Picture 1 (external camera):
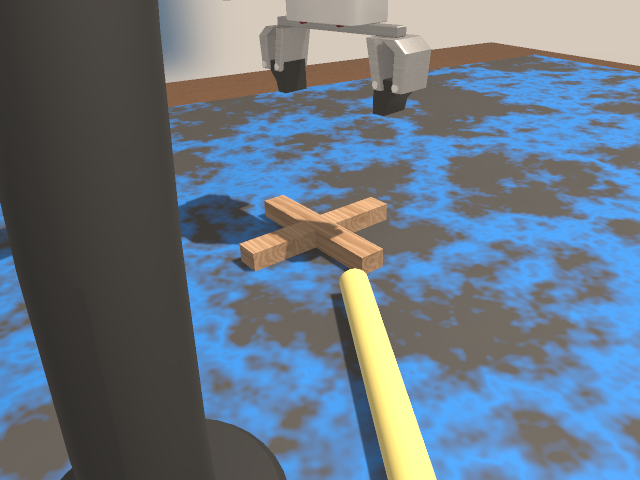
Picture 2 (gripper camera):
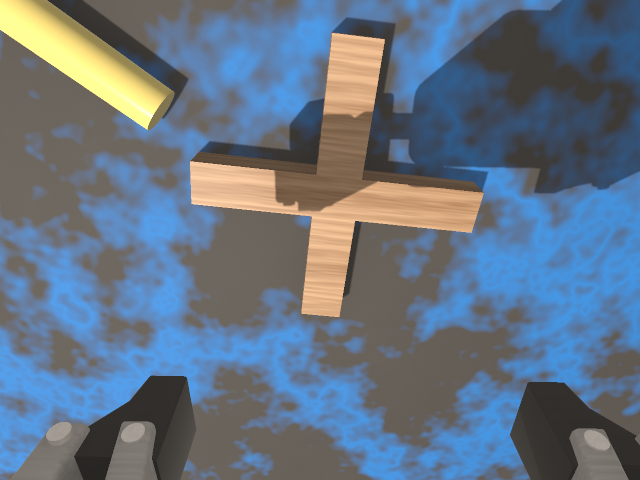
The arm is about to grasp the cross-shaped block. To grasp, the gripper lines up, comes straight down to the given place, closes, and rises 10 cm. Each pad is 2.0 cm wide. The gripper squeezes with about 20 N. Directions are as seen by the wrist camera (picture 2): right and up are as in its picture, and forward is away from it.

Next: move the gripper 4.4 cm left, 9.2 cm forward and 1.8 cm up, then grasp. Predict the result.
A finger hits the cross-shaped block on the way in.

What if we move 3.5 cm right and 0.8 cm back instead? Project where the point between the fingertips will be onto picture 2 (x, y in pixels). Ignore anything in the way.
(502, 420)

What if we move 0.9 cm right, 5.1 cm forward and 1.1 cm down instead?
(367, 382)

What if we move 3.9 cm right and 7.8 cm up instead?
(507, 106)

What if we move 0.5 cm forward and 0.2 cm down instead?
(353, 406)

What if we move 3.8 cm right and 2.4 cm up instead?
(503, 315)

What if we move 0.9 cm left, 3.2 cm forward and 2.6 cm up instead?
(320, 289)

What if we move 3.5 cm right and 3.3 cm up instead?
(491, 277)
